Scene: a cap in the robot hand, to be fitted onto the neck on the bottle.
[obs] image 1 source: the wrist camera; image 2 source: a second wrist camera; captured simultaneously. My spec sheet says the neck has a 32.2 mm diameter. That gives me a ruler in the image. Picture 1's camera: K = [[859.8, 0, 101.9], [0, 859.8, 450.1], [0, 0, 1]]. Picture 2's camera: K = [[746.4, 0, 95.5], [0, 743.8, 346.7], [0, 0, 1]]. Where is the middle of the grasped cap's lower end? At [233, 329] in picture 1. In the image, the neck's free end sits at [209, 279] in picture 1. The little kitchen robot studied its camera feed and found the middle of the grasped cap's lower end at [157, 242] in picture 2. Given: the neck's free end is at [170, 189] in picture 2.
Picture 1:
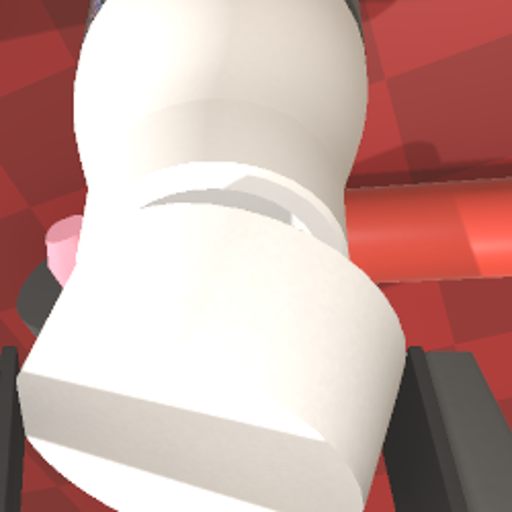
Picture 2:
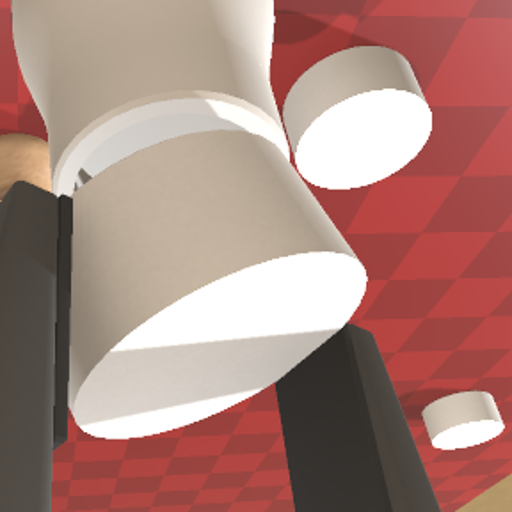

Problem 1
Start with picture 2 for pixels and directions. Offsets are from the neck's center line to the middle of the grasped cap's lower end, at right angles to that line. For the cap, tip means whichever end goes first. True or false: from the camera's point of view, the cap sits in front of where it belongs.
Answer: True

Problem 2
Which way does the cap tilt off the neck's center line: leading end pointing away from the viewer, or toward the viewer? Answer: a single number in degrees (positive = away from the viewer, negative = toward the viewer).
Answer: -6
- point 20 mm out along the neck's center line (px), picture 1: [203, 412]
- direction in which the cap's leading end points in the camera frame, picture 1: [0.37, -0.83, 0.42]
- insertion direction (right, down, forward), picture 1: [0.10, -0.82, 0.57]
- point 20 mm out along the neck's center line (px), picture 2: [192, 312]
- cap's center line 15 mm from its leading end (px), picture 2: [209, 335]
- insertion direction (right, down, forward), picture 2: [-0.08, -0.86, 0.51]
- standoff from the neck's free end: 9.1 mm
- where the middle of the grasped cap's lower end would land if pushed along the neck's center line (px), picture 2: [148, 189]
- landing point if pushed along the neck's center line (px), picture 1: [234, 272]
